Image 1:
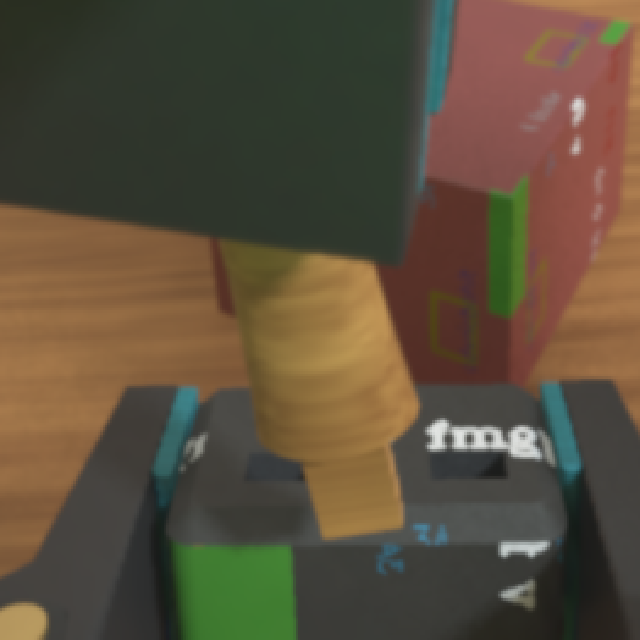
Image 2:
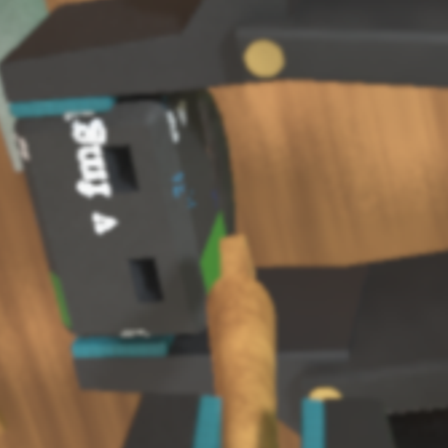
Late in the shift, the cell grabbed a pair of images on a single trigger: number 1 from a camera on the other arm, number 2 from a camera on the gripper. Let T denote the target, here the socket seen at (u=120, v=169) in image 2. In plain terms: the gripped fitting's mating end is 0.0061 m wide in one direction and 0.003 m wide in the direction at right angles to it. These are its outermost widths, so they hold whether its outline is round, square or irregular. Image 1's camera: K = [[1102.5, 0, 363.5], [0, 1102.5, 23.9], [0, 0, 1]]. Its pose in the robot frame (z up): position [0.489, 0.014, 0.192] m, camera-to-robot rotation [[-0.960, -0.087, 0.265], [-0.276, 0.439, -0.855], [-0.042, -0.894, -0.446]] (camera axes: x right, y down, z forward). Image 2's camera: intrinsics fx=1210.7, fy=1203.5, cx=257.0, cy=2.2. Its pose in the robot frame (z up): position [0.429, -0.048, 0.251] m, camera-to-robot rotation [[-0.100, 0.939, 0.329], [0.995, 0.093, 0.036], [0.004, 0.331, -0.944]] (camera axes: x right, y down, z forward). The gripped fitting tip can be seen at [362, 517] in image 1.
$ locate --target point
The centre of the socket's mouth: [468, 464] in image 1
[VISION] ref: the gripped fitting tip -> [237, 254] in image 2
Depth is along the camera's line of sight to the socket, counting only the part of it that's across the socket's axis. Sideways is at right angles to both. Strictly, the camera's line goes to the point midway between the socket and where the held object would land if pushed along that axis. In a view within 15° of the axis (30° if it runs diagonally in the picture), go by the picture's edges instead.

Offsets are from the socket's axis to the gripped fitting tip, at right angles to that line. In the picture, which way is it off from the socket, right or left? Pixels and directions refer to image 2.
right
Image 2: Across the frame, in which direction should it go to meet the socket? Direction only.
left
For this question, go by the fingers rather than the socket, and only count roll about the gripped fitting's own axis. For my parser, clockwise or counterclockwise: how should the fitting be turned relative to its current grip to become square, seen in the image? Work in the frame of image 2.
clockwise
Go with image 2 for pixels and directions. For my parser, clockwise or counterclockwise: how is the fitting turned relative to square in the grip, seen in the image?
counterclockwise
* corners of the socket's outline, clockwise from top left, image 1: [429, 451], [504, 450], [508, 478], [431, 479]
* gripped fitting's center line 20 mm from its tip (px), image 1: [313, 321]
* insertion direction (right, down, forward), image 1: [0.03, 0.96, 0.29]
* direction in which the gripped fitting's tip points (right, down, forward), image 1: [0.17, 0.87, 0.46]
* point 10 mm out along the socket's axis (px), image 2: [98, 207]
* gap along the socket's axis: 7.6 mm
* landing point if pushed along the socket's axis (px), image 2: [248, 223]
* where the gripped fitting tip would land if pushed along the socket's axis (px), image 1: [365, 598]
